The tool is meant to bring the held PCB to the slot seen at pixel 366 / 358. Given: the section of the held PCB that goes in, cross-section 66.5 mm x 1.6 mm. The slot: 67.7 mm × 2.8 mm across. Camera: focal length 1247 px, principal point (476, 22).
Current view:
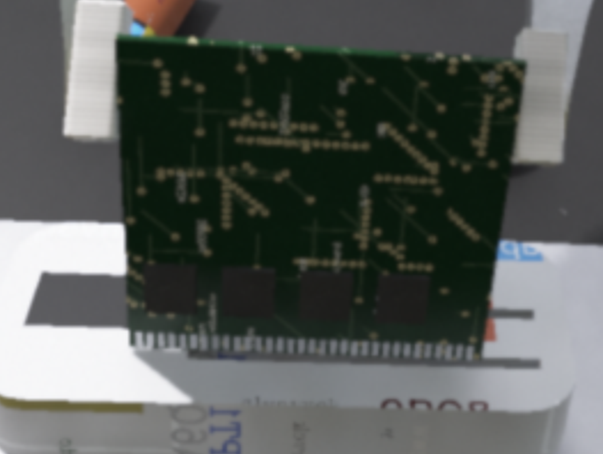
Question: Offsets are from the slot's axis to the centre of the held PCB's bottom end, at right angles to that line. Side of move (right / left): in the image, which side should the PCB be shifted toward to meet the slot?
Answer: Right
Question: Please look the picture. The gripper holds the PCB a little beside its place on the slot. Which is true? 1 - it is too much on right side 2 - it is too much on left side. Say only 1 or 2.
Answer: 2
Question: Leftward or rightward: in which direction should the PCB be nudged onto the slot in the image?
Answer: Rightward
